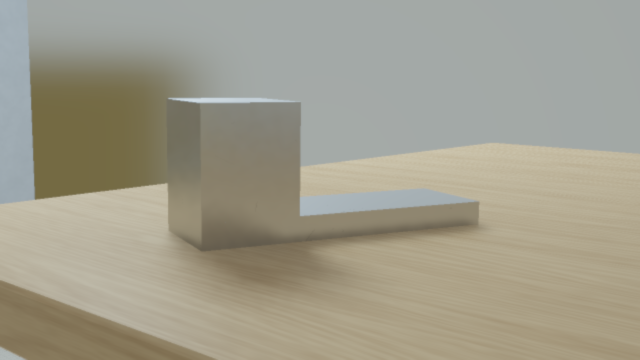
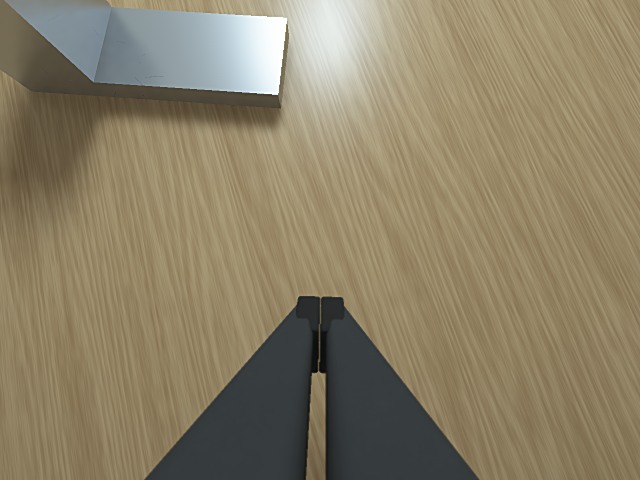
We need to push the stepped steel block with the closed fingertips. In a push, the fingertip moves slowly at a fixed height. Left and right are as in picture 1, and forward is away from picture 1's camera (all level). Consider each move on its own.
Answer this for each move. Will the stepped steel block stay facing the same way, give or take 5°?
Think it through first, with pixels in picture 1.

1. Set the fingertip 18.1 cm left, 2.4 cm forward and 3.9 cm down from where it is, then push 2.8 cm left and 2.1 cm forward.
Center of mass: [274, 182]
Path: [322, 220] to [268, 212]
Looking along the push, its line passes 1.8 cm left of the center of mass.
Pushing on the left turns it clockwise.
Answer: No

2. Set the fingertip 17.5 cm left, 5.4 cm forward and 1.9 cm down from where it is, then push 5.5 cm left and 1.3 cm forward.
Center of mass: [274, 182]
Path: [334, 171] to [231, 167]
Looking along the push, its line passes 0.6 cm left of the center of mass.
Pushing on the left turns it clockwise.
Answer: No

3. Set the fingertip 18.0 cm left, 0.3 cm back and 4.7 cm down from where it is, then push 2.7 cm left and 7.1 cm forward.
Center of mass: [274, 182]
Path: [324, 248] to [275, 219]
Looking along the push, its line passes 0.1 cm right of the center of mass.
That leaves almost no lever to turn it.
Answer: Yes
